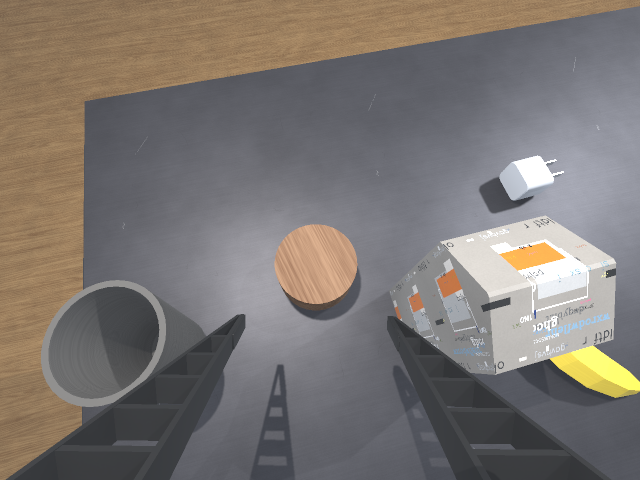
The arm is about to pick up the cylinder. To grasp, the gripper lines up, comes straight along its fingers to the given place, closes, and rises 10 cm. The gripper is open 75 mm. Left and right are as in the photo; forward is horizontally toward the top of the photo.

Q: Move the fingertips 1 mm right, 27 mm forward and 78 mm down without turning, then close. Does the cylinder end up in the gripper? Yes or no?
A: No

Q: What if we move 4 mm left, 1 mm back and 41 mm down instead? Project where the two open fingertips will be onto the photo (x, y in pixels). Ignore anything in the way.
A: [251, 329] and [367, 331]

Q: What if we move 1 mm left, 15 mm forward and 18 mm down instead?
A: [252, 298] and [378, 300]

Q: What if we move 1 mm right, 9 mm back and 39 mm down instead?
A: [258, 343] and [377, 344]

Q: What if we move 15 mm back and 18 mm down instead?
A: [249, 352] and [382, 354]

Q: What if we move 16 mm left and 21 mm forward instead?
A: [219, 282] and [355, 284]

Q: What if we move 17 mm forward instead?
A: [248, 288] and [384, 290]

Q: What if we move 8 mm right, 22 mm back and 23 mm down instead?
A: [265, 365] and [395, 366]

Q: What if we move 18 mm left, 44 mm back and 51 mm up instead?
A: [151, 438] and [375, 440]
